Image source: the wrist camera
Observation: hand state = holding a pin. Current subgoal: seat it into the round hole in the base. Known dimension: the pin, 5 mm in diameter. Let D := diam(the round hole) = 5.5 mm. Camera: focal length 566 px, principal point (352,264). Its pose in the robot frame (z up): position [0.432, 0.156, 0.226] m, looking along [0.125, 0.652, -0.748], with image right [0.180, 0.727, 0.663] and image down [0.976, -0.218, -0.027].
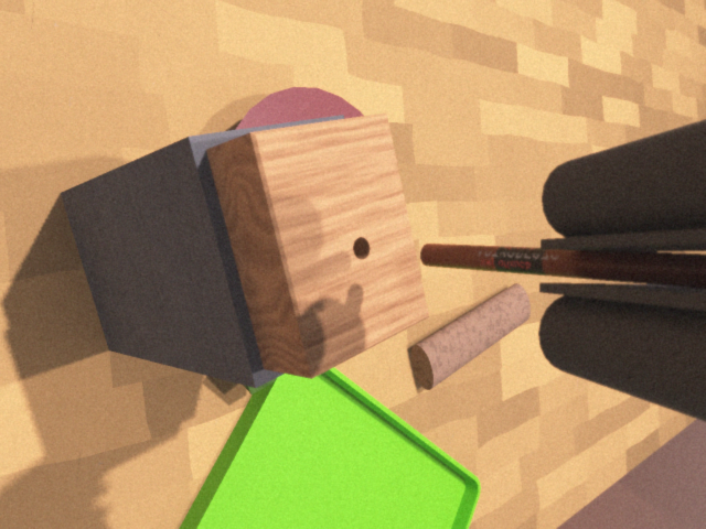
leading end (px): (426,254)
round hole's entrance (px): (361,248)
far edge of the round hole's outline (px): (369,247)
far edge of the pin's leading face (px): (432,254)
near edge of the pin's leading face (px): (420,255)
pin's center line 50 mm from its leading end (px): (674,269)
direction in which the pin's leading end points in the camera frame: [-0.63, -0.06, 0.77]
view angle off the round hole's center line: 43 deg
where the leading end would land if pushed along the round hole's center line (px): (364,257)
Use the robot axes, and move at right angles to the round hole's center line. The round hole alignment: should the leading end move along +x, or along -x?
-x
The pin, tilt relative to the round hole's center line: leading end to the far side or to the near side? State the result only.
far side
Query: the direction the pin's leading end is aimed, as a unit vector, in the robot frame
[-0.07, 0.06, -1.00]
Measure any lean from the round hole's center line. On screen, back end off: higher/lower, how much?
Lower, 5°
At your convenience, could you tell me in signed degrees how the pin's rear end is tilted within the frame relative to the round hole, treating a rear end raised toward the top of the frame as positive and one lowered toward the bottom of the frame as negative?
-5°
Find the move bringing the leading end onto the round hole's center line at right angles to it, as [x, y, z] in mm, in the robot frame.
[-2.5, -0.5, 0.0]
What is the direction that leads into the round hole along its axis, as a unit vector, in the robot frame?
[0.00, 0.00, -1.00]
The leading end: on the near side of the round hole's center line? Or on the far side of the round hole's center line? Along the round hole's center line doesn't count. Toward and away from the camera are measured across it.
far side
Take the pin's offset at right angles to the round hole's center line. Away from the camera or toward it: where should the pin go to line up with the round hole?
Toward it
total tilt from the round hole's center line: 5 deg
